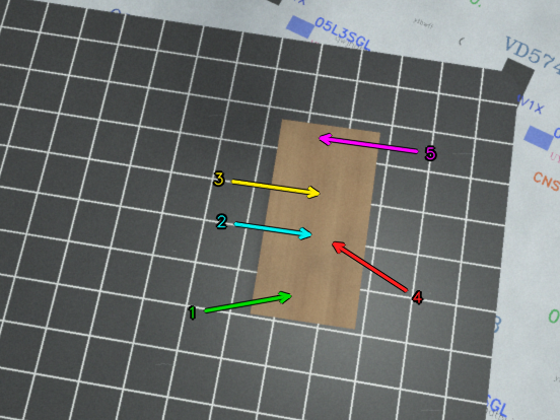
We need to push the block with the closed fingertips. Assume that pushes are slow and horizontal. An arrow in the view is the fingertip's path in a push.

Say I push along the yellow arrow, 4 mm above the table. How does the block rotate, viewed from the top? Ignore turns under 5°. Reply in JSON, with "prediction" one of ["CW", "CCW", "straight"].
{"prediction": "CW"}

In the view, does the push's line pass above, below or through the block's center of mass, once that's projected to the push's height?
Above it

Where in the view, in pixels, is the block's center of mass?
(316, 230)

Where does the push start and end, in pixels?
From (233, 181) to (317, 193)
